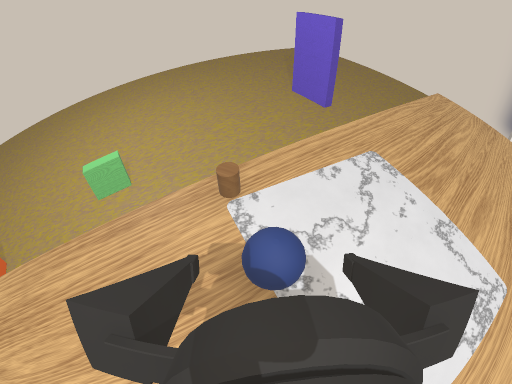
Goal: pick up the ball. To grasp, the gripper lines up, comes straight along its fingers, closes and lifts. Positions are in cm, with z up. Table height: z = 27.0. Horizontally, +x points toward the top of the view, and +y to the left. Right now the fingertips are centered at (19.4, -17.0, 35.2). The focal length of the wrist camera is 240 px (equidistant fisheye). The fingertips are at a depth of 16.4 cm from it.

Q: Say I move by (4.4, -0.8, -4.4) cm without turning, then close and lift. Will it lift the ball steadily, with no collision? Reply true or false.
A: true
